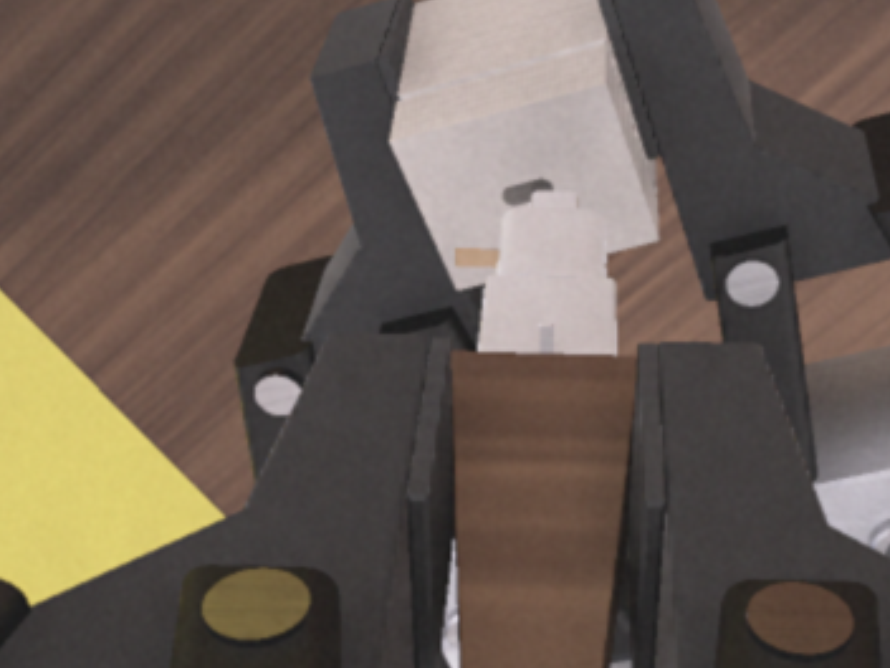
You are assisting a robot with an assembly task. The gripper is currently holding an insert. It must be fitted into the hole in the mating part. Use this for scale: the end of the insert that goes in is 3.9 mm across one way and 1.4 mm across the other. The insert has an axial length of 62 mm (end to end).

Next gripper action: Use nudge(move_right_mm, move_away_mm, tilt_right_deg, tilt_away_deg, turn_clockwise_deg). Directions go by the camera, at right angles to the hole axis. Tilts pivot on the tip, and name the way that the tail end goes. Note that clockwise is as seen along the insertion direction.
nudge(-2.2, 1.6, 0, 7, -19)
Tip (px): (554, 198)
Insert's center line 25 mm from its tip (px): (546, 369)
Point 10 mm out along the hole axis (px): (523, 265)
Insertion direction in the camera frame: [0.02, -0.67, 0.74]
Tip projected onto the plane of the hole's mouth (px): (555, 177)
